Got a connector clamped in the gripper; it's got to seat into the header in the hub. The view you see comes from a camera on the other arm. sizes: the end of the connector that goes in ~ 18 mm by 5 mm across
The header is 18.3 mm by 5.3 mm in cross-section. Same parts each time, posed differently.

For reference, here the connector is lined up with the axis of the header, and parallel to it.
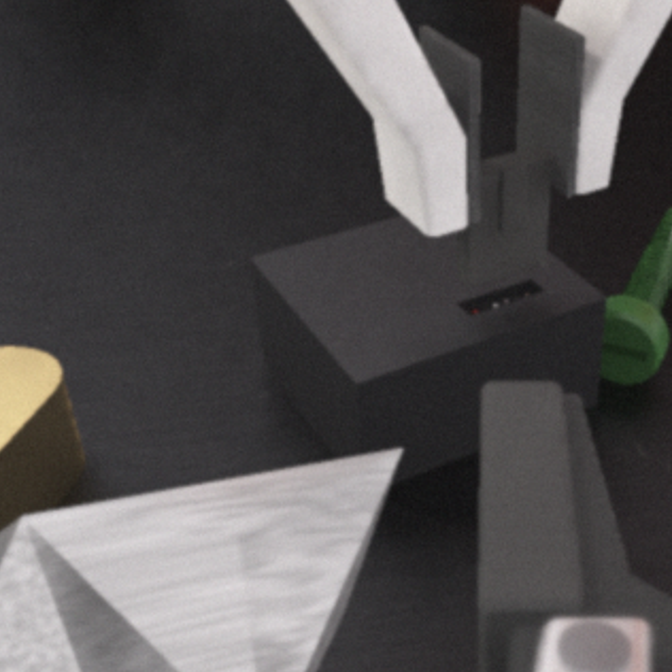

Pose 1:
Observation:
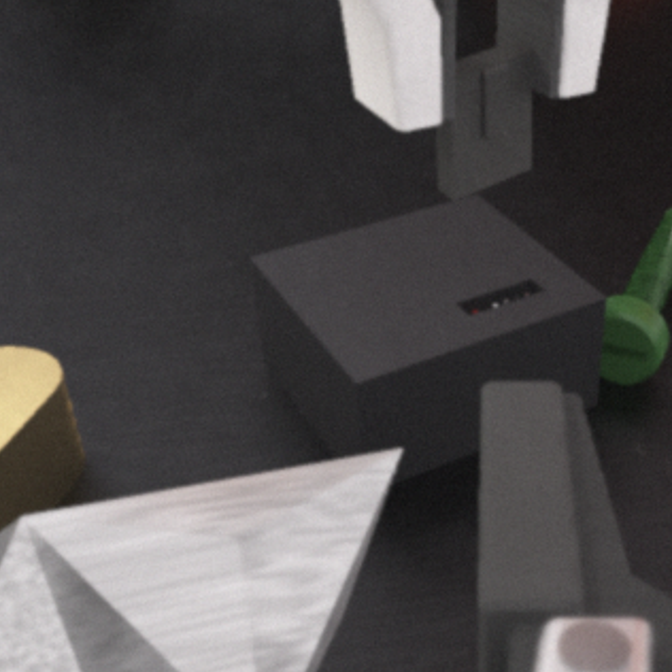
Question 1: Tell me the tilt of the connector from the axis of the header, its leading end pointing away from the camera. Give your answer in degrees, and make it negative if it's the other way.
3

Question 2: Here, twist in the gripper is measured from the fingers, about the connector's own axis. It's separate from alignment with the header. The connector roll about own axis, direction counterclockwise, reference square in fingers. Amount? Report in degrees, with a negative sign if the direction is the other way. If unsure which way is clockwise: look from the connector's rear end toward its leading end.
7

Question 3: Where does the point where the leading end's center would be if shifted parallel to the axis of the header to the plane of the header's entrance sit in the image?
(483, 304)

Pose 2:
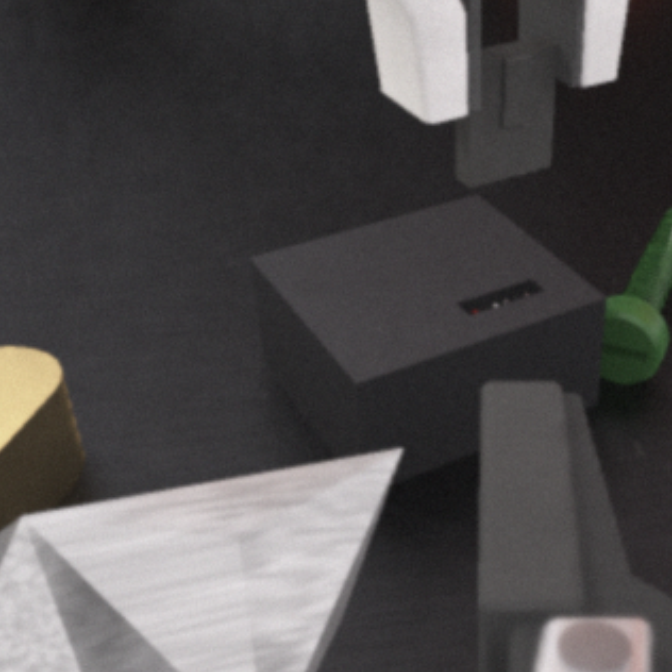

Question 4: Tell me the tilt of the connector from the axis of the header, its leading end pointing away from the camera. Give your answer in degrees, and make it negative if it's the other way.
0

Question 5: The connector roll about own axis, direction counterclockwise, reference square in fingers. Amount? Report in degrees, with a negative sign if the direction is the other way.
0

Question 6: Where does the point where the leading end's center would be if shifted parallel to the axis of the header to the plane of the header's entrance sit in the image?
(501, 297)

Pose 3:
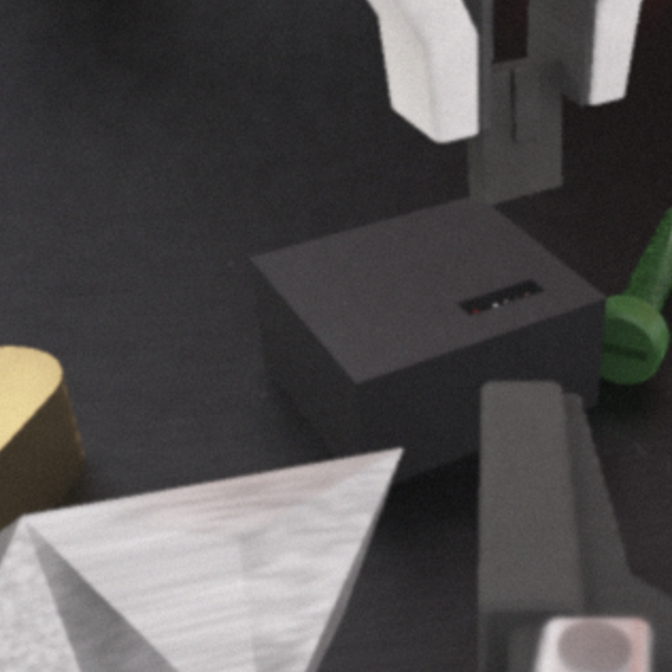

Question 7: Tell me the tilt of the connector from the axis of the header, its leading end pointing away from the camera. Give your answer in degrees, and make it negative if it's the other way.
-10

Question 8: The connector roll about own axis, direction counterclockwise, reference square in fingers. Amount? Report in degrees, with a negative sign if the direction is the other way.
6

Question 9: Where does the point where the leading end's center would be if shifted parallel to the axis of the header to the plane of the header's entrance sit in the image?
(513, 307)

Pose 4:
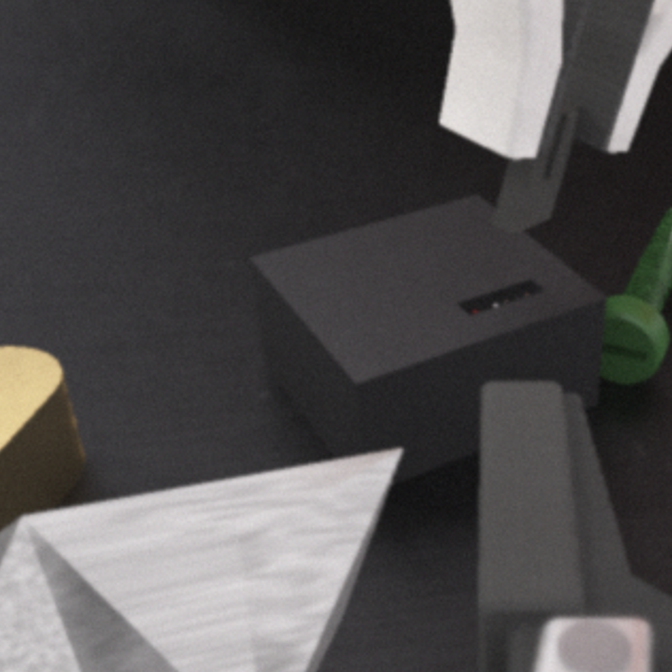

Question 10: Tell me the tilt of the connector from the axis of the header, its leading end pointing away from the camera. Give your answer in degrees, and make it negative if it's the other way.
-11

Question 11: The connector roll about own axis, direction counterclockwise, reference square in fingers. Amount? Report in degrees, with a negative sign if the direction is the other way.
15

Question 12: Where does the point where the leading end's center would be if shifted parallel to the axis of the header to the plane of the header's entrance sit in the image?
(519, 288)

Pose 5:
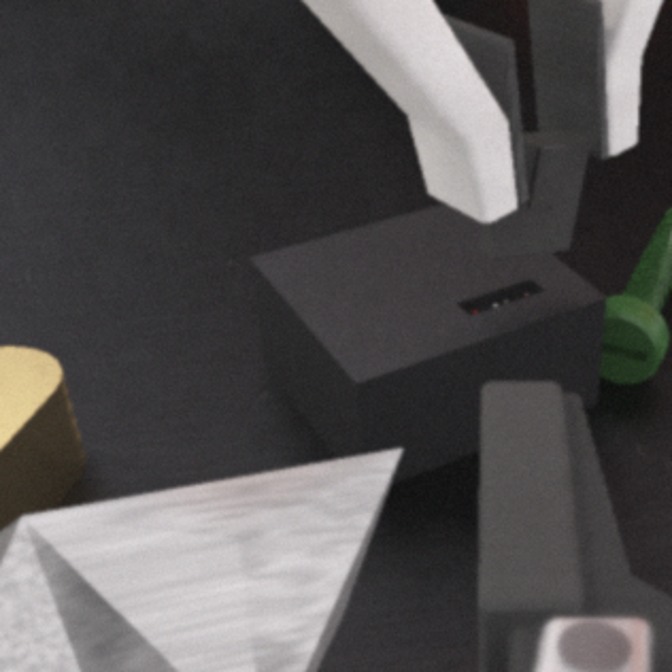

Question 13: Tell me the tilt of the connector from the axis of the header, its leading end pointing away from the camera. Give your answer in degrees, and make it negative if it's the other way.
-3

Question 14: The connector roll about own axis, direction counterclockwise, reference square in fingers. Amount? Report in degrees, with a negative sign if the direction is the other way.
-15

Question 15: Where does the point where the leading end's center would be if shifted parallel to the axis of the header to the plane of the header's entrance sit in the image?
(522, 289)
